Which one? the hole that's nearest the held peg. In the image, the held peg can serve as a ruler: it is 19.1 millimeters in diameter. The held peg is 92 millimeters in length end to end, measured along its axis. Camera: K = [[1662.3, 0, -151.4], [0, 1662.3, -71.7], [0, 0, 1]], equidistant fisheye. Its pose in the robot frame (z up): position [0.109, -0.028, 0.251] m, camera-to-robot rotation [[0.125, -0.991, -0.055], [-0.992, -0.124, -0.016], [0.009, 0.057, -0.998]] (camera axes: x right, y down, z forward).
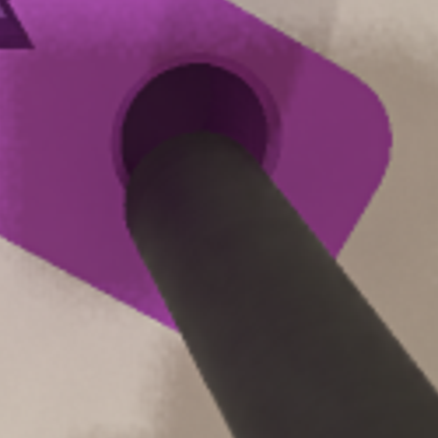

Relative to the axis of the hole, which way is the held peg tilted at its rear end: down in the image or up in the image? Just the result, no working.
down
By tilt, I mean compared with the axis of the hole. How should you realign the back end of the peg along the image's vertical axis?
Tilt it up
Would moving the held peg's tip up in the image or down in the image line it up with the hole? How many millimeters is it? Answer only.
up, 7.0 mm
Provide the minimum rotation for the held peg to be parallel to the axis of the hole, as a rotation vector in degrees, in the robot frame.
[-2, 8, 0]
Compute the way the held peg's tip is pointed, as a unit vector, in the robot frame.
[0.14, 0.04, -0.99]
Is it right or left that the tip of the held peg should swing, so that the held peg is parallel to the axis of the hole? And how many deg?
right, 1°
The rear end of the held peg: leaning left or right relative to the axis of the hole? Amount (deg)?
right, 1°
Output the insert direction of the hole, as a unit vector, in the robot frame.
[0.00, 0.00, -1.00]
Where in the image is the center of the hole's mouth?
[197, 140]
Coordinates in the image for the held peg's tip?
[191, 196]
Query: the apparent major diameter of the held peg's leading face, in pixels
115 px
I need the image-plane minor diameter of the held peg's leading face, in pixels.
103 px
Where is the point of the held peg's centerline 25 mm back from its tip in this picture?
[239, 270]
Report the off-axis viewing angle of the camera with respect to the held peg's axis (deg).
25°
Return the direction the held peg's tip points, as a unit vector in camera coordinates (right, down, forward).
[-0.03, -0.20, 0.98]
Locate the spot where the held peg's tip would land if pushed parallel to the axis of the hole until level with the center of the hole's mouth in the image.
[188, 192]
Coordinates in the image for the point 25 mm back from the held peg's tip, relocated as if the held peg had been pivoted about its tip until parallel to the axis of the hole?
[236, 241]
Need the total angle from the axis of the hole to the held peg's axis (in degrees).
8°
